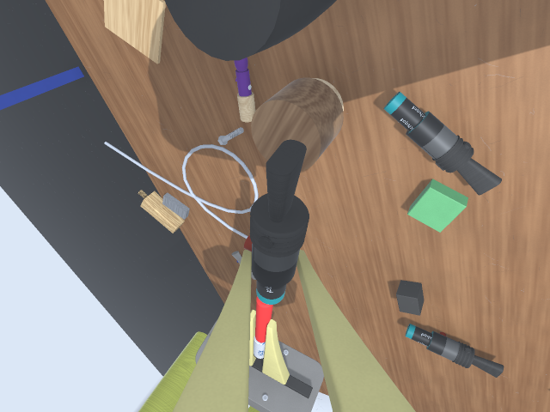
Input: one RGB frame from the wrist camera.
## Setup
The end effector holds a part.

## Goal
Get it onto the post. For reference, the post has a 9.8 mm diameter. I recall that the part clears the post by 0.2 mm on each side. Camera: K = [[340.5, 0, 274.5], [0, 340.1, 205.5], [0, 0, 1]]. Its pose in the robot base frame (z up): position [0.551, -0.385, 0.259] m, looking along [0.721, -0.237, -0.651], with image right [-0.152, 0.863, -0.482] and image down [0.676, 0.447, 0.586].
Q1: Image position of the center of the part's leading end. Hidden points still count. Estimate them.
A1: (270, 291)

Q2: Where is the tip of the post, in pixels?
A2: (265, 298)

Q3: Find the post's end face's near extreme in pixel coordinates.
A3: (264, 305)

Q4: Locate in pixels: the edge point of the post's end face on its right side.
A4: (271, 299)

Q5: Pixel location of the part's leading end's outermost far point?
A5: (271, 278)

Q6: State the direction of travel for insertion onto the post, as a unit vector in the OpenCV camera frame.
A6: [-0.06, 0.60, 0.80]

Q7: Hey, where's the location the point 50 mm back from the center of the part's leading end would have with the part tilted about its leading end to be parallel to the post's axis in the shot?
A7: (276, 244)

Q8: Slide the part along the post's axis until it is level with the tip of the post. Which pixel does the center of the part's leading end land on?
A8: (269, 298)

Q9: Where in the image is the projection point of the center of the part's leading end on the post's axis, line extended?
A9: (265, 291)

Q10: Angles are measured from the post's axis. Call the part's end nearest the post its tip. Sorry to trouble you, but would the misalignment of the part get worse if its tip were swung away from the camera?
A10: No

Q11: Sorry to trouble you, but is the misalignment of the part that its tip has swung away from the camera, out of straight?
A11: No

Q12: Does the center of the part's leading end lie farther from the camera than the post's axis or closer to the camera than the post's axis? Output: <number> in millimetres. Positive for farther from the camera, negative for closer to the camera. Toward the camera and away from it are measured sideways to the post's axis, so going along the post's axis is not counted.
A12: 0

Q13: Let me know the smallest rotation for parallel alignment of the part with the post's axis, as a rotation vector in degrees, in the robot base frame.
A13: [0, 4, -2]

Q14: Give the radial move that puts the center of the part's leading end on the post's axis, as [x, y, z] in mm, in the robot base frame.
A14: [0.3, -2.1, 1.4]

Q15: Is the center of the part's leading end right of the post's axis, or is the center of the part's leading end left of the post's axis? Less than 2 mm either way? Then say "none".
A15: right

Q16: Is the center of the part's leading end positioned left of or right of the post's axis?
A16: right

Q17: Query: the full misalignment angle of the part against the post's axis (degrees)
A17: 4.3°
